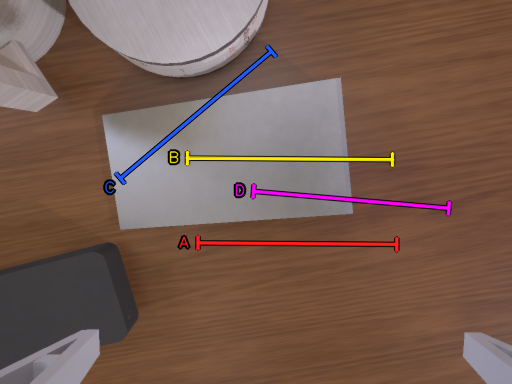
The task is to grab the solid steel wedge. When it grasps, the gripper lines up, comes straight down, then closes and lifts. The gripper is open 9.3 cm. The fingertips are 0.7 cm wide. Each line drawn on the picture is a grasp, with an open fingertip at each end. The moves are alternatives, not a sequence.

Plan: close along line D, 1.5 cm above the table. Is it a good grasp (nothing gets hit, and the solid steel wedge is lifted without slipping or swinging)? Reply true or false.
false

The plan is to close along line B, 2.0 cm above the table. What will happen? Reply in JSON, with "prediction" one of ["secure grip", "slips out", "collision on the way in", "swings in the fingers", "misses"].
{"prediction": "slips out"}
